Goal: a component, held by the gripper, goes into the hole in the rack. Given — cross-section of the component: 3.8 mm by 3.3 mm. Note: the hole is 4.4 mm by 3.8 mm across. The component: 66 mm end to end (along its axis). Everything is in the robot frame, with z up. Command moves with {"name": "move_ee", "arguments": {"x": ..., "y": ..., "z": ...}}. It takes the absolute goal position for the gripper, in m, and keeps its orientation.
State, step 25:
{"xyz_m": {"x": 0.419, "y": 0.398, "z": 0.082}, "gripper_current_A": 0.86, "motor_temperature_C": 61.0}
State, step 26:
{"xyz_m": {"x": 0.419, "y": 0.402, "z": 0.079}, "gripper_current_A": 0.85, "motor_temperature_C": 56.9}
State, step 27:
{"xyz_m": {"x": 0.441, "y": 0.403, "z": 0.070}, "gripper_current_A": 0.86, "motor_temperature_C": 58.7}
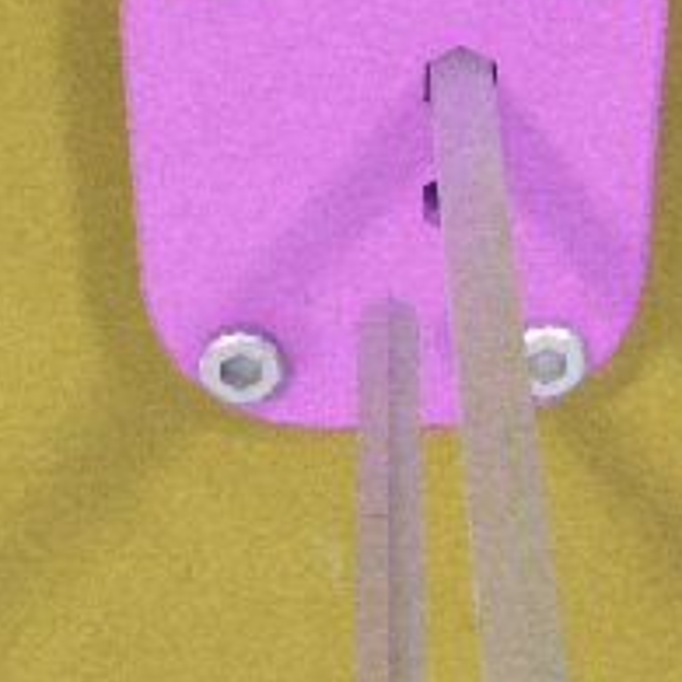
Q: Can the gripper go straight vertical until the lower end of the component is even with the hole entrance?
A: {"name": "move_ee", "arguments": {"x": 0.441, "y": 0.403, "z": 0.062}}
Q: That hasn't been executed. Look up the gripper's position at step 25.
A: {"x": 0.419, "y": 0.398, "z": 0.082}
